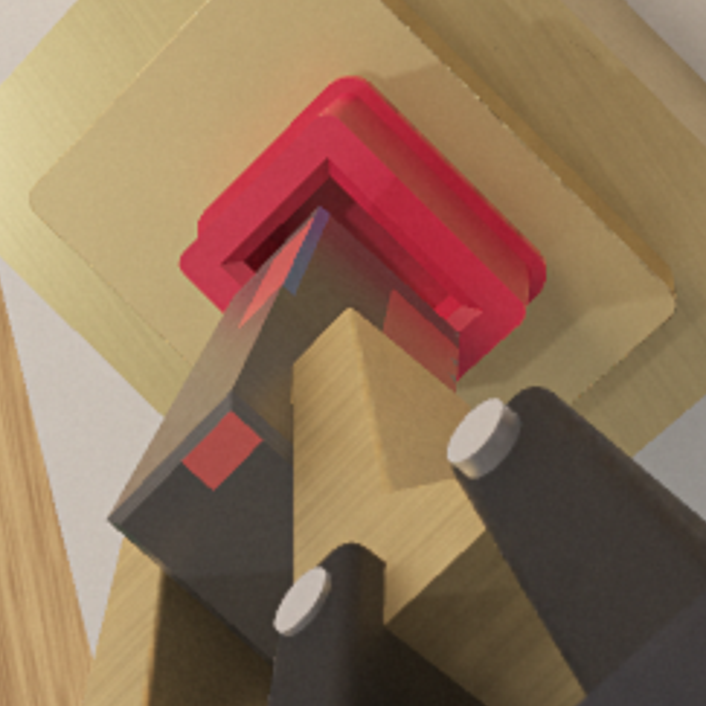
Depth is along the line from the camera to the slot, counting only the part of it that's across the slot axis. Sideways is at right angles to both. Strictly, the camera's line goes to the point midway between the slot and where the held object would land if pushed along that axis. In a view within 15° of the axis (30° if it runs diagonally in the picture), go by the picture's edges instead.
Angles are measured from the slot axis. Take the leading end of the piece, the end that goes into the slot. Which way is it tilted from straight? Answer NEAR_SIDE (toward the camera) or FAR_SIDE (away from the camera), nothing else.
FAR_SIDE
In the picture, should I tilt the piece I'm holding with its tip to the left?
No
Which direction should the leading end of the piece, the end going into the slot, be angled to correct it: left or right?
right
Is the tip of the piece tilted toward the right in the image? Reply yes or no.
no
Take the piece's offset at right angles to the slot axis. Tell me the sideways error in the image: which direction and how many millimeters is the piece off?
Right, 1.2 mm
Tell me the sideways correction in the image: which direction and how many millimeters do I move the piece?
Left, 1.2 mm
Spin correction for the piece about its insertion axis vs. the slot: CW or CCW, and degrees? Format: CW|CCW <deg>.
CW 2
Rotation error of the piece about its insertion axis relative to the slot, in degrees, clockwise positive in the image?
-2
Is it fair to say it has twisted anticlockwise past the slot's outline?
Yes
